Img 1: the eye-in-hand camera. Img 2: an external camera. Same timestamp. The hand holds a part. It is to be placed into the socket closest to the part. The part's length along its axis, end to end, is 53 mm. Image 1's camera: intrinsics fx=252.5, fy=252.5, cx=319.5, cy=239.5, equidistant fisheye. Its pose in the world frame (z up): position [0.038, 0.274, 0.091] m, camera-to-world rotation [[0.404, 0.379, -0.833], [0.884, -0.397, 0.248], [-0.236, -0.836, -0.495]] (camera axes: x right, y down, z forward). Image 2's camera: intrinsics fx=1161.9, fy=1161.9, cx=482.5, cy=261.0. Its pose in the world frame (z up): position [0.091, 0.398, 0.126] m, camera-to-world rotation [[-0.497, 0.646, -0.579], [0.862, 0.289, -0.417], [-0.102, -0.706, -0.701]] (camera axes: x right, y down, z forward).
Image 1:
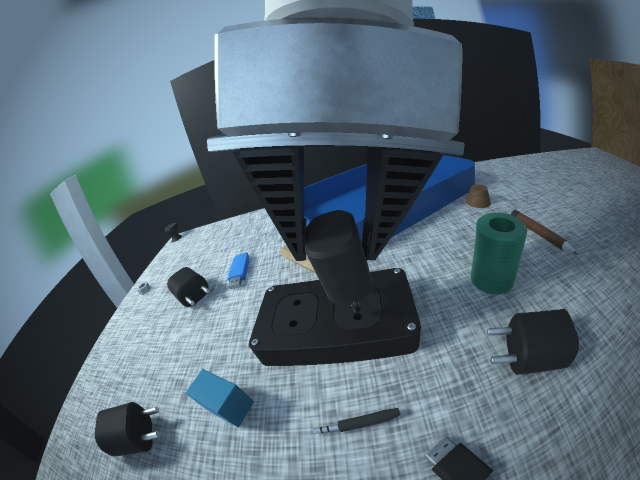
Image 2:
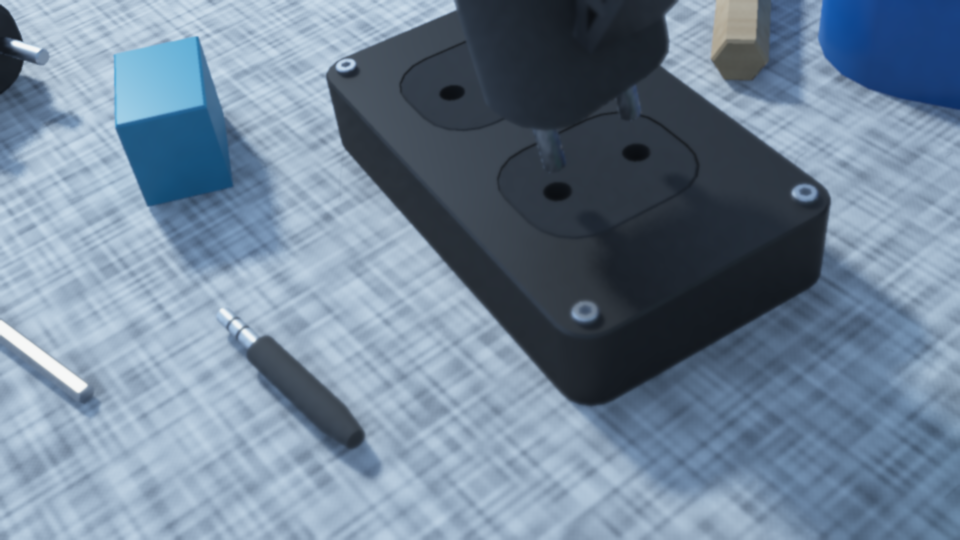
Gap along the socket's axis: 8.0 mm
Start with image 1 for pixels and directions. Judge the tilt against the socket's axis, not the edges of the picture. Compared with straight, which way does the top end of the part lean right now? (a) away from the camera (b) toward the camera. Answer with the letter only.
b
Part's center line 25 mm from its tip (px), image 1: [344, 269]
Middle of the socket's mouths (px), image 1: [357, 305]
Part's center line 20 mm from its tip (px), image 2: [573, 56]
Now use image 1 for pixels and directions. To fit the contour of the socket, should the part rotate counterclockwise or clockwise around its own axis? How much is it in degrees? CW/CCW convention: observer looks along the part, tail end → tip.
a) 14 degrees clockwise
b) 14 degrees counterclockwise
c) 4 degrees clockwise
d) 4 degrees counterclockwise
c
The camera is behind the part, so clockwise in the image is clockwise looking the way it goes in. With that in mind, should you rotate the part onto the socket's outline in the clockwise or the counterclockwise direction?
Rotate it in the clockwise direction.
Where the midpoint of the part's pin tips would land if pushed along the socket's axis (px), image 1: [357, 306]
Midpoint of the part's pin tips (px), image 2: [593, 140]
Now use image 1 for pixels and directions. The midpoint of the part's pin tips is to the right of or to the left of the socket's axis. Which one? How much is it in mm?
0.3 mm left
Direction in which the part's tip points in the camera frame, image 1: [0.32, 0.75, 0.58]
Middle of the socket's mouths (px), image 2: [597, 171]
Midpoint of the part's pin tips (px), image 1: [355, 297]
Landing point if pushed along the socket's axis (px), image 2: [594, 172]
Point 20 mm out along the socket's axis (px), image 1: [352, 282]
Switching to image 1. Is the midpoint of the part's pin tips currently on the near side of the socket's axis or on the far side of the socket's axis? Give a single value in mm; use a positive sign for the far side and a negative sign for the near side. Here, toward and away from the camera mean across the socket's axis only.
-0.5
